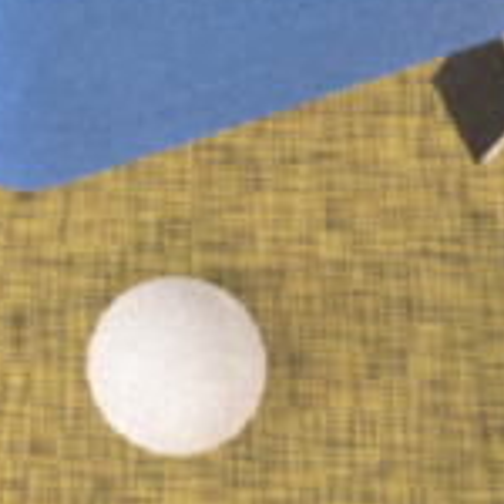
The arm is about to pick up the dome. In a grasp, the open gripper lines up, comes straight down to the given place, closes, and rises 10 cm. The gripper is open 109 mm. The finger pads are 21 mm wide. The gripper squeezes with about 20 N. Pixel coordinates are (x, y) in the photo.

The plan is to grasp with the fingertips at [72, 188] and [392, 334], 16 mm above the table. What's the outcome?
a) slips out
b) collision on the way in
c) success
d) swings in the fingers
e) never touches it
e
